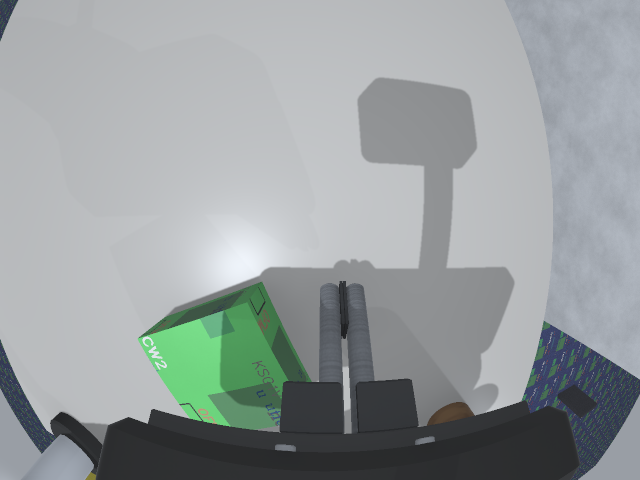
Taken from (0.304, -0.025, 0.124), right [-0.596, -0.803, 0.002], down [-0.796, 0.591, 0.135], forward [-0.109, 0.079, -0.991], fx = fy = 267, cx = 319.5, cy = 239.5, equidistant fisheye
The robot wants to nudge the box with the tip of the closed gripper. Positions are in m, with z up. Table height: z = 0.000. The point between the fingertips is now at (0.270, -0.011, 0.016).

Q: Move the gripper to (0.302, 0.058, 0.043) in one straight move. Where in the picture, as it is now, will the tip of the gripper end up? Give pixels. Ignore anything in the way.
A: (154, 339)

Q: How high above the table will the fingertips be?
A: 0.043 m

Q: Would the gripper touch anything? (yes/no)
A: yes

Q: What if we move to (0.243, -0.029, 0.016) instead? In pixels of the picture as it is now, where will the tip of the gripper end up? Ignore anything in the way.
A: (407, 310)

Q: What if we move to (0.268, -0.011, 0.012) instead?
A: (342, 289)

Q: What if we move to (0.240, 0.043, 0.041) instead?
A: (279, 426)
